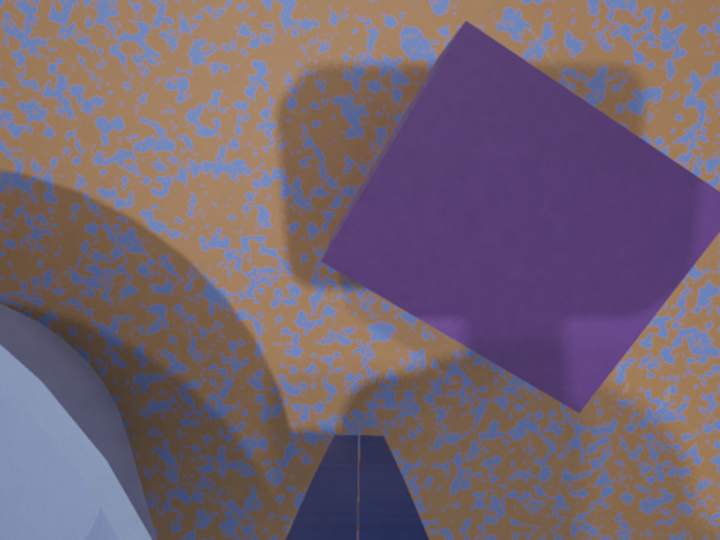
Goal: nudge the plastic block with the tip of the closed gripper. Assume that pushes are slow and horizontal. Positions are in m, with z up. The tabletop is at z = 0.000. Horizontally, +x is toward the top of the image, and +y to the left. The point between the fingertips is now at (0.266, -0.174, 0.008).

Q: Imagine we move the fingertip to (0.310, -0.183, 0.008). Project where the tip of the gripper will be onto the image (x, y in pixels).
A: (405, 231)

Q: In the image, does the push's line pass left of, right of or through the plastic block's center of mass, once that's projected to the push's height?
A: Left of it

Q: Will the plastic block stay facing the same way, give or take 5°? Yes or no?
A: No
